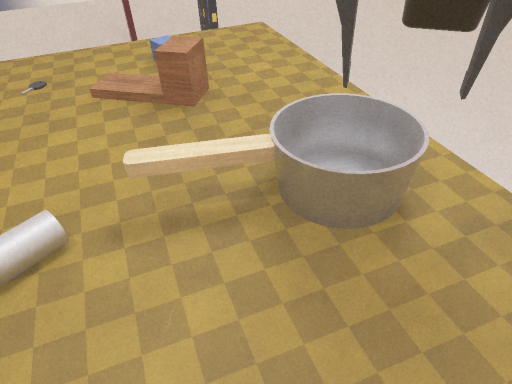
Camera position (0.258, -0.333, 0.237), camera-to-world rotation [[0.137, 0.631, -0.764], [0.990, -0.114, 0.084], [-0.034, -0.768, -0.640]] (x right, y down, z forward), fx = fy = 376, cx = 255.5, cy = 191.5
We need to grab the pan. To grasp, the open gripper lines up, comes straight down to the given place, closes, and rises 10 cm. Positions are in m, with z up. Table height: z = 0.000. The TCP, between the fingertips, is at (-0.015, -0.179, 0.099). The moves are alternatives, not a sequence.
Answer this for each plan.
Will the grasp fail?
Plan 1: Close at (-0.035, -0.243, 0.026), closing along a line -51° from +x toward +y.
Yes
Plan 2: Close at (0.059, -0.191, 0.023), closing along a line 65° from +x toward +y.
Yes
